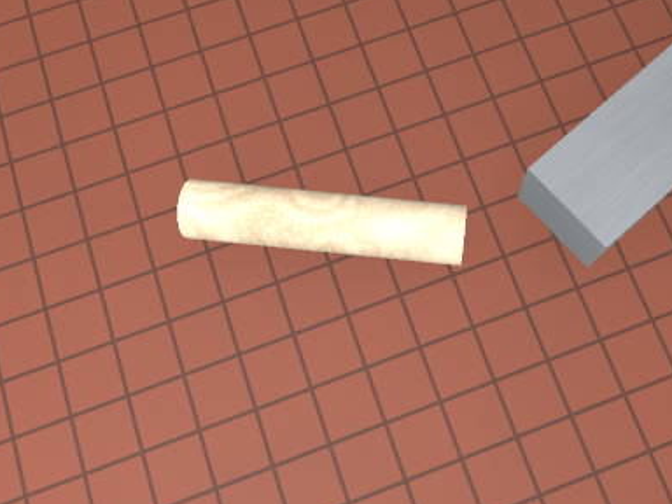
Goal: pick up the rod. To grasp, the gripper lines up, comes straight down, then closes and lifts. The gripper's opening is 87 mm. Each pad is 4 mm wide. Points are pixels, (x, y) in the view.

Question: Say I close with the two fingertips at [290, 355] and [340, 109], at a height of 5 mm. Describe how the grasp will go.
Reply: It's held firmly, and lifts cleanly.
